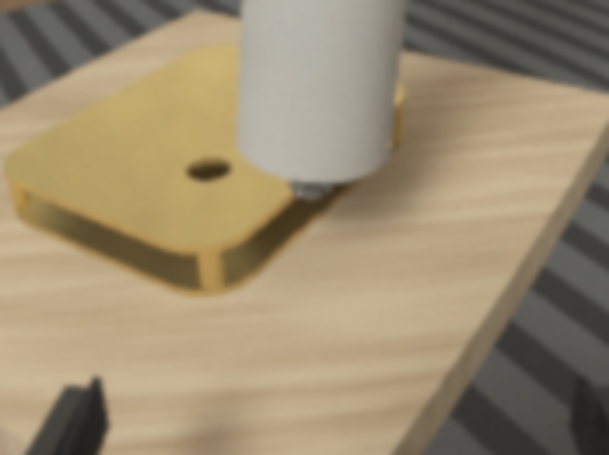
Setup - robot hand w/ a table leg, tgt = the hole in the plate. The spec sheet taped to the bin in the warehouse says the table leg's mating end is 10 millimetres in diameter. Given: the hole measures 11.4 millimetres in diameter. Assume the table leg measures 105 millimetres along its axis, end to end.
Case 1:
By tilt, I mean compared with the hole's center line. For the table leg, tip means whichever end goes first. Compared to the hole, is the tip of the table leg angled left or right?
Left.

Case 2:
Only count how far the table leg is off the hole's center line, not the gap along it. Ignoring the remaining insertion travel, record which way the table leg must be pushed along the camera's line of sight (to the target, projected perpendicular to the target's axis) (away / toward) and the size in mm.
Away, 16.8 mm

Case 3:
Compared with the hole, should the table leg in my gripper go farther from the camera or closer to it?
It should go farther from the camera.

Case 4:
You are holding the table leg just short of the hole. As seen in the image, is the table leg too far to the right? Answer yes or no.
Yes

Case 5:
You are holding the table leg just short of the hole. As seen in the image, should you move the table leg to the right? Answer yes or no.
No

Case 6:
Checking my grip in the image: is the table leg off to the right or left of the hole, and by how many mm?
Right, 23.1 mm
